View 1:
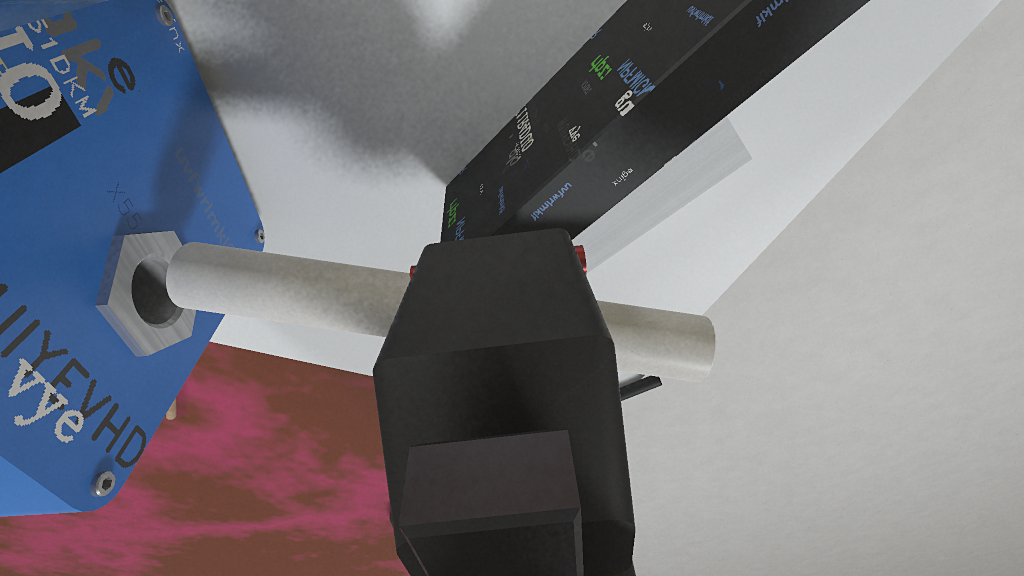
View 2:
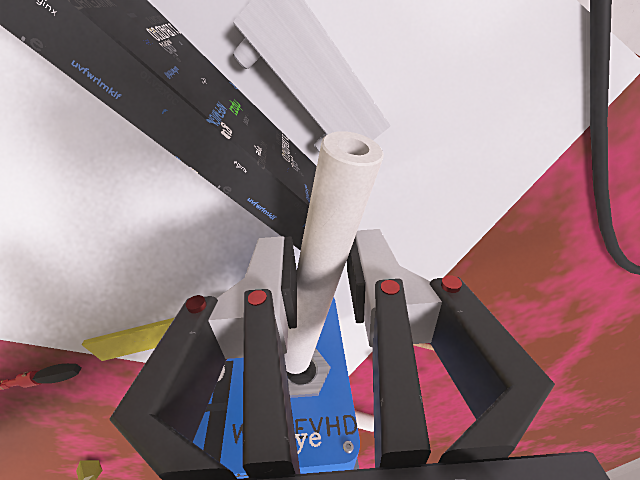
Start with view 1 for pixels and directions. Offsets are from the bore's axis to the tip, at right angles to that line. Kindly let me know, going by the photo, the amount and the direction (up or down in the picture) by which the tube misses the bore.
Up, 3.1 mm
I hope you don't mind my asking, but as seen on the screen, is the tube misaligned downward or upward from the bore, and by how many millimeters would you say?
Upward, 3.1 mm
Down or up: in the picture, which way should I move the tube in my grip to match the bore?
down
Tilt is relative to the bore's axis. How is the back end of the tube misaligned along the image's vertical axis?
Tilted down
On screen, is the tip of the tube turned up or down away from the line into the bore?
up
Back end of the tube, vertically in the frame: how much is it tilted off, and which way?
10.4°, down
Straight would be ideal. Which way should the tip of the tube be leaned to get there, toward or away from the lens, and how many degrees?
Toward the lens, 2.7°
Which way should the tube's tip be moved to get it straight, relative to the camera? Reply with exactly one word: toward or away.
toward
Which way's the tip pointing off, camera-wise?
Away from the camera.
